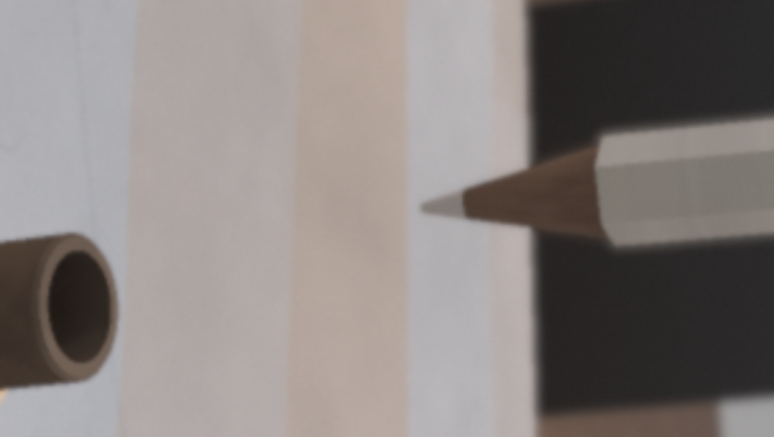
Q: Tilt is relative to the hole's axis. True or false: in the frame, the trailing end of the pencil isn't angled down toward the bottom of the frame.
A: False
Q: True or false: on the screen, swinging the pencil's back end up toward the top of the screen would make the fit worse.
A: False
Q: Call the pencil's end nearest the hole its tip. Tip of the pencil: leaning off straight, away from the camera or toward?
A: Toward
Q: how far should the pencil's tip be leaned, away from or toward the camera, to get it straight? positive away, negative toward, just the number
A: +2°
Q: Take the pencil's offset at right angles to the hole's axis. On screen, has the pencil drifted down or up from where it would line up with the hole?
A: Up
